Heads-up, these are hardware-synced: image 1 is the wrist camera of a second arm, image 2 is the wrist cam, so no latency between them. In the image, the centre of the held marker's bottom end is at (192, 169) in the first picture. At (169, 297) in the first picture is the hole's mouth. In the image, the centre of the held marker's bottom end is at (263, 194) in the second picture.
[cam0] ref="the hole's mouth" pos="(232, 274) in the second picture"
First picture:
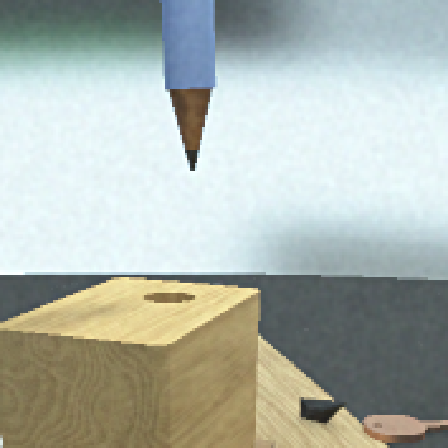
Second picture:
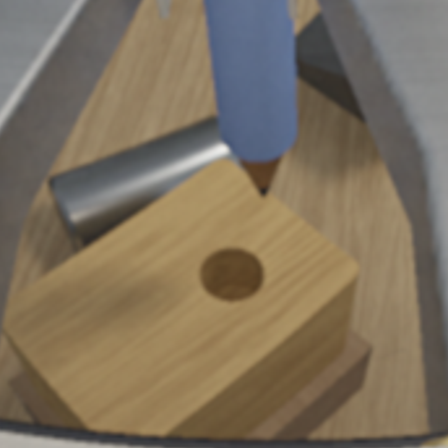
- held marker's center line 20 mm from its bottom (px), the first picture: (190, 98)
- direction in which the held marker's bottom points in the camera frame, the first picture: [0.03, 0.92, 0.38]
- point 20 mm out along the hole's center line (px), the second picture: (229, 233)
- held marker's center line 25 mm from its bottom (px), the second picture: (257, 123)
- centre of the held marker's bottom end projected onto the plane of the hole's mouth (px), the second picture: (263, 273)
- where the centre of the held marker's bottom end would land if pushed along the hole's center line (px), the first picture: (191, 295)
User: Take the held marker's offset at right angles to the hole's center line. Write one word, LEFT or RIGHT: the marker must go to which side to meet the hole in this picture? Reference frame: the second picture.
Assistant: LEFT
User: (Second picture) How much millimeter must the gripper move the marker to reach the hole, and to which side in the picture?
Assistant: 7.2 mm to the left
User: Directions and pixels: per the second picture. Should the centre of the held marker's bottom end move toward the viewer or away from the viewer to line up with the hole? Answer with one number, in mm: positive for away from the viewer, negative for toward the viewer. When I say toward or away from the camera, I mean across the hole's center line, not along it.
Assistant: -0.2
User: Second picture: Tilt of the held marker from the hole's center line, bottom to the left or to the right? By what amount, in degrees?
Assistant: 3° right
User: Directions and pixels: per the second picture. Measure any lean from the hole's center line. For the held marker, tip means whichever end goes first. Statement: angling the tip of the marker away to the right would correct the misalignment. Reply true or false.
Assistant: false
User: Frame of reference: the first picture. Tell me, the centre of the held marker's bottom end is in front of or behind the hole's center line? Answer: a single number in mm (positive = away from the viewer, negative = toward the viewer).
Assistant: +3.2
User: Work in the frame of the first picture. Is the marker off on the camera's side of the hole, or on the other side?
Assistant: the other side
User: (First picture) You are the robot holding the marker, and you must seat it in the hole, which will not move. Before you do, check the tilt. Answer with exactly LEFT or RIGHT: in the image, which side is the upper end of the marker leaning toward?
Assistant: LEFT
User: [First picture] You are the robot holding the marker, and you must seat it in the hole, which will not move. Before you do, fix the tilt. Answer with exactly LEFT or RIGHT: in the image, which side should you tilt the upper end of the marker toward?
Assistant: RIGHT
